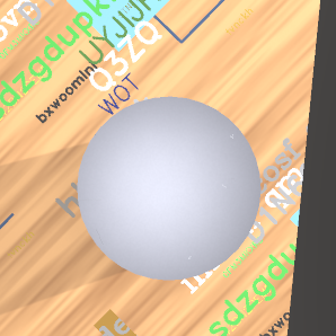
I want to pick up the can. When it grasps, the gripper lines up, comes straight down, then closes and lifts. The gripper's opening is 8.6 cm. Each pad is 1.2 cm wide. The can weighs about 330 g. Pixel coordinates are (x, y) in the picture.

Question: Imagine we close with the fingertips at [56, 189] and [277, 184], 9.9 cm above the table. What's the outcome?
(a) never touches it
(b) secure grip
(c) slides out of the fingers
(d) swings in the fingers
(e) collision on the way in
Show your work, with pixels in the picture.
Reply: Way in: clear.
The fingers overlap it by 2.3 cm from their tips.
Width at the pads: 6.5 cm
Once gripped, the pads press on it head-on.
Weight: about 330 g
Center of mass: [166, 188], 0.1 cm horizontally from the middle of where it's gripped
The pads can hold that.
Answer: b
